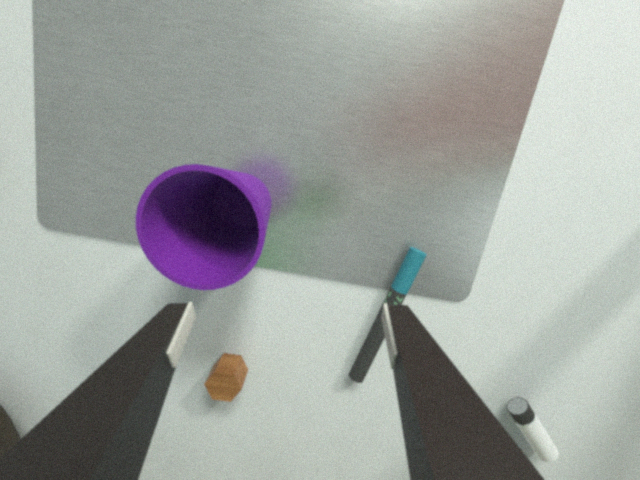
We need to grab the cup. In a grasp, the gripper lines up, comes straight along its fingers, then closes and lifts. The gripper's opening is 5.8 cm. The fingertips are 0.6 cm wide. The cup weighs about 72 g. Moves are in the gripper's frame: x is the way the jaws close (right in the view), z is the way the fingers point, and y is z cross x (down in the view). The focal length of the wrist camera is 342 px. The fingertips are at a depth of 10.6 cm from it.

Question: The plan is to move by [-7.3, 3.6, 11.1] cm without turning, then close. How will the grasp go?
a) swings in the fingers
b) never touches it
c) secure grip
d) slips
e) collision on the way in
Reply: c

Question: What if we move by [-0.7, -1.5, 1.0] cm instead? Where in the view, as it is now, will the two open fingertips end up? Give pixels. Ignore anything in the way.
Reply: [169, 250] and [359, 252]

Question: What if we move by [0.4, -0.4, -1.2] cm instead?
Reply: [191, 330] and [403, 331]

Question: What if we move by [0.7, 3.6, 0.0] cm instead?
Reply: [233, 378] and [390, 379]

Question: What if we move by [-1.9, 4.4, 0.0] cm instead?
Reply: [168, 390] and [320, 391]

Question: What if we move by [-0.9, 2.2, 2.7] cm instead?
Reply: [204, 299] and [345, 300]

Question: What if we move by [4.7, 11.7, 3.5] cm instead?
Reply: [334, 406] and [432, 407]

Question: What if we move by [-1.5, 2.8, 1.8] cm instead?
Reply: [185, 324] and [330, 325]
